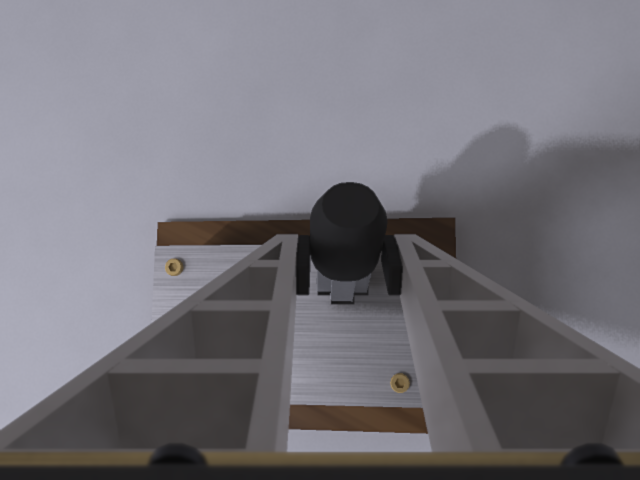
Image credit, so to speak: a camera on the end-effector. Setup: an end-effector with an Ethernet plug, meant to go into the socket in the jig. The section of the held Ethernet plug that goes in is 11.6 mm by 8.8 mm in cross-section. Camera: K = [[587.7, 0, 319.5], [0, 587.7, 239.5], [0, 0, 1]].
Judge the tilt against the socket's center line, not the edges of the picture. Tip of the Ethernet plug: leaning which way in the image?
Left

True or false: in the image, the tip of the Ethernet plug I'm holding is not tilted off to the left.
False

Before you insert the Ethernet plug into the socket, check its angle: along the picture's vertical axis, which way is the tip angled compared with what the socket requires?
Down

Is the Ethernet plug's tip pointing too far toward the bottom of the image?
Yes
